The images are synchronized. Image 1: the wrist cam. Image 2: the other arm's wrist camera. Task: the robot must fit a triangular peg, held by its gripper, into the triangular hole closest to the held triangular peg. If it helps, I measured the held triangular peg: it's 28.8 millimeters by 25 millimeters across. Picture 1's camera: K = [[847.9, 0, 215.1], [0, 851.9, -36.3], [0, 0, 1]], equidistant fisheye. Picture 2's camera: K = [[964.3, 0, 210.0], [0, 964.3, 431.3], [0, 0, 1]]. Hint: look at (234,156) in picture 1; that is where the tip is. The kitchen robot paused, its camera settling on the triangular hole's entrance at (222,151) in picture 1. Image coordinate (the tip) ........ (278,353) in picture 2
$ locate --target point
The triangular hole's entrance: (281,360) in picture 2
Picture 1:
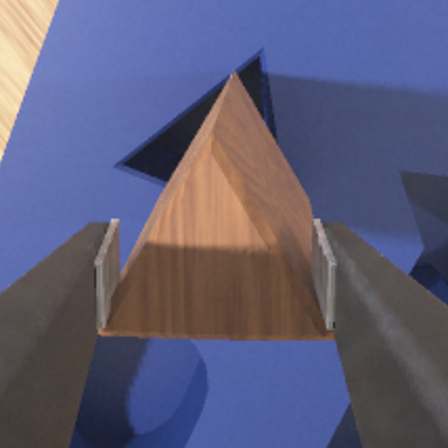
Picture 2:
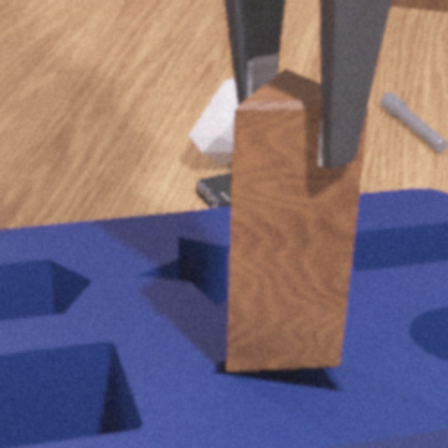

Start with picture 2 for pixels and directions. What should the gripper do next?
Tilt the triangular peg's tail end 3.4° farther from the camera, pivoting on its tip. Turn it 21.3° clockwise, as seen from its tail end. Shift the triangular peg 2.2 mm closer to the camera. Then push it straight in.
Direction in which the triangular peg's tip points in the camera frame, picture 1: [0.06, 0.02, 1.00]
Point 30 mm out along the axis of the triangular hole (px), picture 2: (286,252)
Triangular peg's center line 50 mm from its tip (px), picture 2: (290,169)
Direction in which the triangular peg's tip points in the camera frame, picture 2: [-0.01, 0.79, 0.62]
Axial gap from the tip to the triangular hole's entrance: 0.7 mm
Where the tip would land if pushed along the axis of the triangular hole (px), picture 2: (278,356)
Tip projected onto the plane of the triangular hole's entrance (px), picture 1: (234,155)

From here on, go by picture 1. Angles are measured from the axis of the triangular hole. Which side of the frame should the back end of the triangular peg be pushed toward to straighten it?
Right
